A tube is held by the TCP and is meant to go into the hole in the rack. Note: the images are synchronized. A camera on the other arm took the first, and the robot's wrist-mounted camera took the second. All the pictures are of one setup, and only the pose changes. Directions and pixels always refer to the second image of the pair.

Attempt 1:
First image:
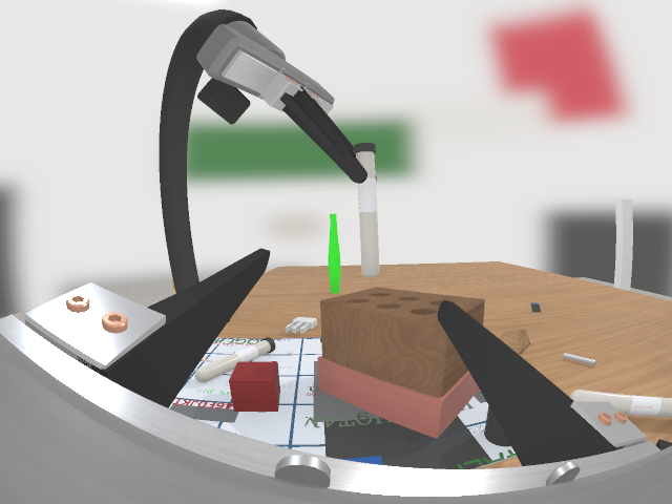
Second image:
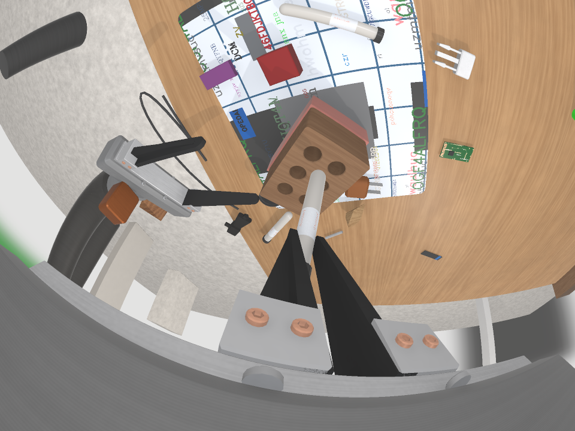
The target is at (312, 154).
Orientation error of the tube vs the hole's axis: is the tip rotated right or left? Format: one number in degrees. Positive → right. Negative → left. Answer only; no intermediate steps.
2.8

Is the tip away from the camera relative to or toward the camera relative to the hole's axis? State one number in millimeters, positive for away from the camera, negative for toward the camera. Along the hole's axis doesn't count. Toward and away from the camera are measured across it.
6.9

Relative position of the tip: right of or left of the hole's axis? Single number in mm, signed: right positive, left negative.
7.3

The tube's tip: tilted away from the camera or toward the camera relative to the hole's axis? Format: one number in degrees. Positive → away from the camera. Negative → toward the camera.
0.6
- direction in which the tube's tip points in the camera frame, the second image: [0.22, -0.73, 0.65]

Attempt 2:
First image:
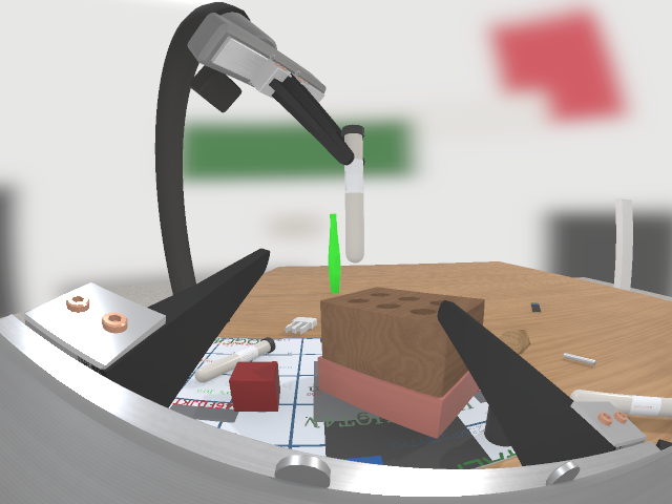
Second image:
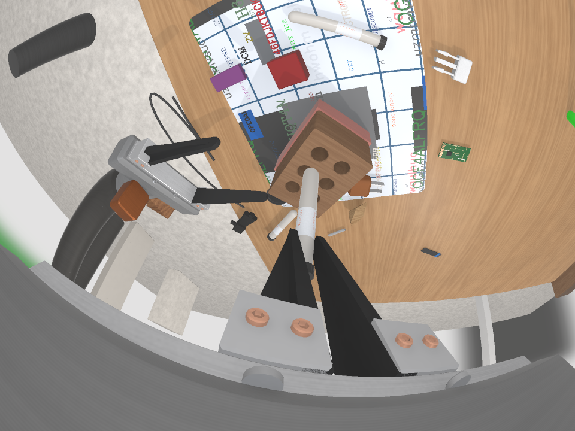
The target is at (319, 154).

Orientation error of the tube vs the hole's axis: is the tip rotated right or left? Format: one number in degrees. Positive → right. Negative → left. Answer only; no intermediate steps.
-2.4

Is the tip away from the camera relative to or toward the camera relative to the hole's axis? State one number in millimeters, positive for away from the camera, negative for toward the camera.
-0.7

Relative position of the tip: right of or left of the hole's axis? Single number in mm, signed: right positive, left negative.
-4.5

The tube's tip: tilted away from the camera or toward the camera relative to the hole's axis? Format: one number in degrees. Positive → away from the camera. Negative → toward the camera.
-0.2
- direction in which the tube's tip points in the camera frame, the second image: [0.14, -0.75, 0.65]

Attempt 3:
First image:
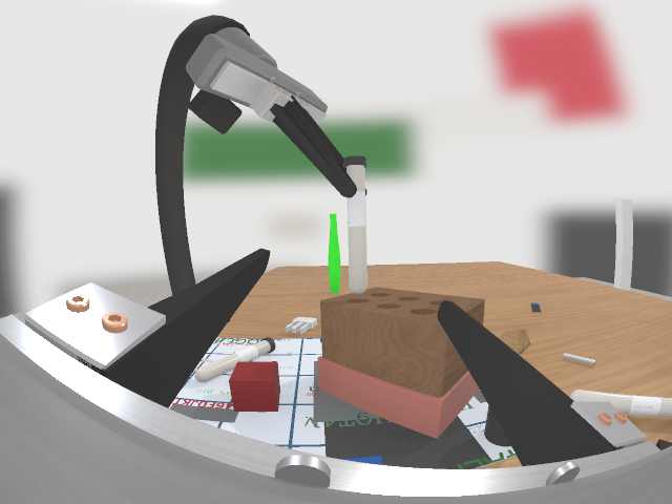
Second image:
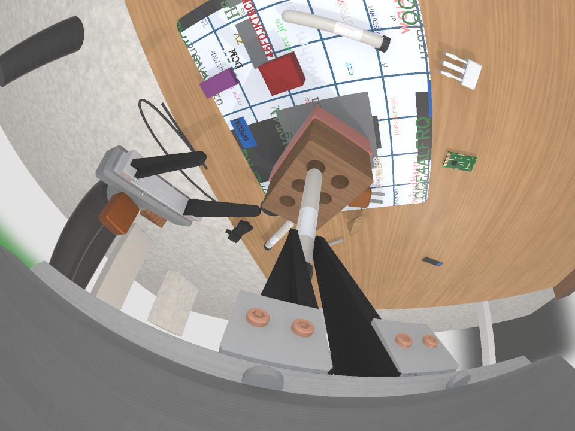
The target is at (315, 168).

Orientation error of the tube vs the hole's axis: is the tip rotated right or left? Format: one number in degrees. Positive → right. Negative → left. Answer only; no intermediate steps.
0.0

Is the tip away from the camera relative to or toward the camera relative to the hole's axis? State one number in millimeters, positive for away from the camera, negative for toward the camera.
0.0

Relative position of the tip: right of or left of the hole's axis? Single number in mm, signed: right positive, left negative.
0.0

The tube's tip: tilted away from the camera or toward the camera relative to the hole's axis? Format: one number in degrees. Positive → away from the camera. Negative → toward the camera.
0.0
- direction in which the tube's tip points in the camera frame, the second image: [0.18, -0.74, 0.65]

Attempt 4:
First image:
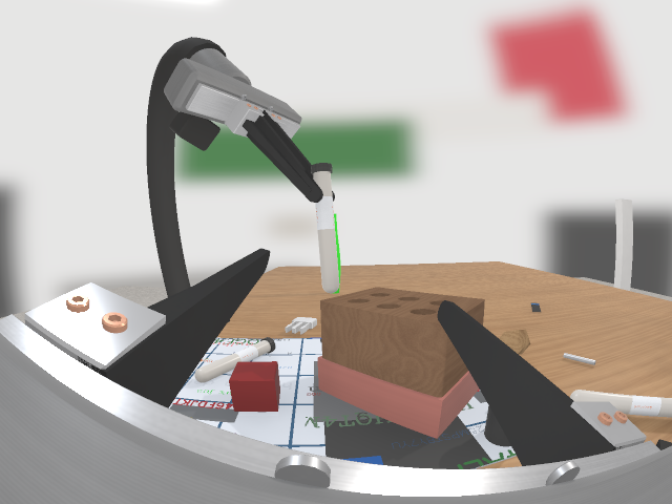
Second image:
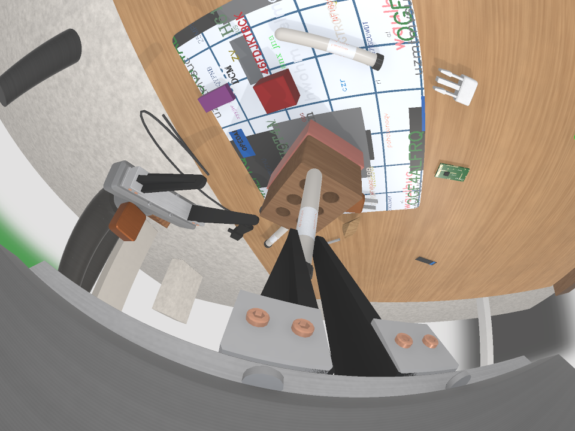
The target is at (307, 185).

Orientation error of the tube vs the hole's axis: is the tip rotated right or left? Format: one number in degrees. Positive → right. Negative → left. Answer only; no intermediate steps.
-0.5

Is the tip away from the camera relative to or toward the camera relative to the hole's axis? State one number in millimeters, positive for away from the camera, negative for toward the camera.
-20.3

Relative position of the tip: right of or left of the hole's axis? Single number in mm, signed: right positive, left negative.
3.8

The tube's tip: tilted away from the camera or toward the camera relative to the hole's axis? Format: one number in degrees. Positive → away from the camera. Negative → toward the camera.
3.6
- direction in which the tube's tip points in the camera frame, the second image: [0.18, -0.74, 0.65]

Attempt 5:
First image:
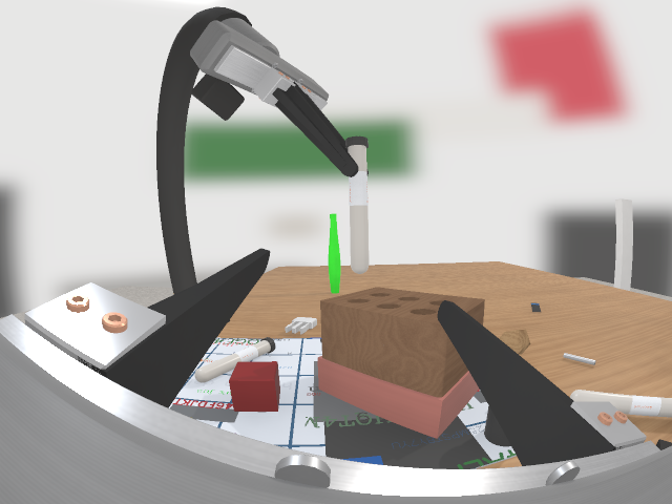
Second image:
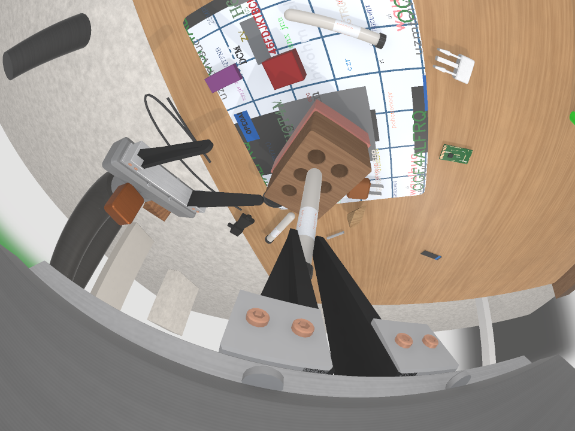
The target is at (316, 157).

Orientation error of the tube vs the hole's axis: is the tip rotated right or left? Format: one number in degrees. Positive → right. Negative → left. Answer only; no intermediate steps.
0.0

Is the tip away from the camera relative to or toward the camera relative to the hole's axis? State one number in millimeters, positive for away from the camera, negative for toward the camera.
1.1

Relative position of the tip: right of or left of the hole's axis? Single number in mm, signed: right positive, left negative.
0.6

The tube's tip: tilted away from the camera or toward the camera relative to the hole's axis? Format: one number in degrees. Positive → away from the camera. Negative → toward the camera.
-0.3
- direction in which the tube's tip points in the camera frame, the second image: [0.18, -0.74, 0.64]

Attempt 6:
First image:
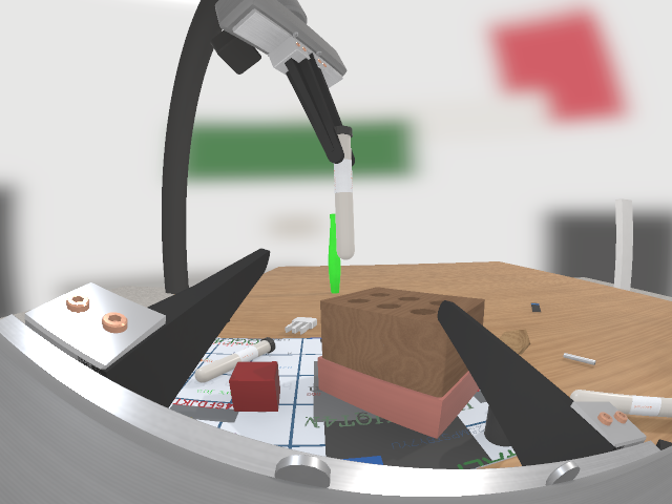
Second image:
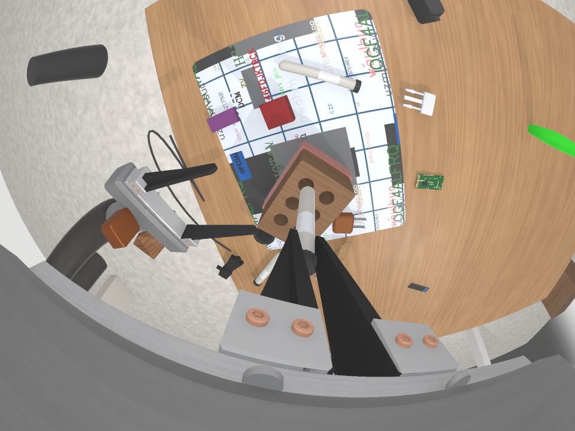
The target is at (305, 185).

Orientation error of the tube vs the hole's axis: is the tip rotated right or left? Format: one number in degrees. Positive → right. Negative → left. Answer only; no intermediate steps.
-0.1

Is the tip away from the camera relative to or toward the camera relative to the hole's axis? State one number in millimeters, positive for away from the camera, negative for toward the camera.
-8.3

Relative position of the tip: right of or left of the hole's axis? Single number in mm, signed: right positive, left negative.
2.0

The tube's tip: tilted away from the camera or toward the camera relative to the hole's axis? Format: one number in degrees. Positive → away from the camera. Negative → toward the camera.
0.6
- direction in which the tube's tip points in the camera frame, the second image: [0.10, -0.52, 0.85]
